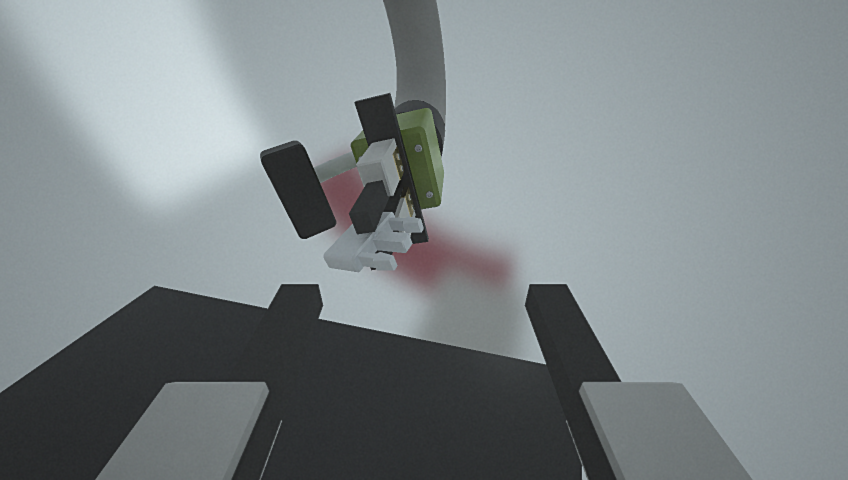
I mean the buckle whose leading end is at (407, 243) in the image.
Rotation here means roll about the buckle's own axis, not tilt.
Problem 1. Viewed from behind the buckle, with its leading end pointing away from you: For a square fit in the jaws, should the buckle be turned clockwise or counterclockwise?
counterclockwise
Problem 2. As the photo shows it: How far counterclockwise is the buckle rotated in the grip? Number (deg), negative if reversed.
4
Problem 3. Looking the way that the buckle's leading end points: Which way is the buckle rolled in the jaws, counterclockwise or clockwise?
clockwise
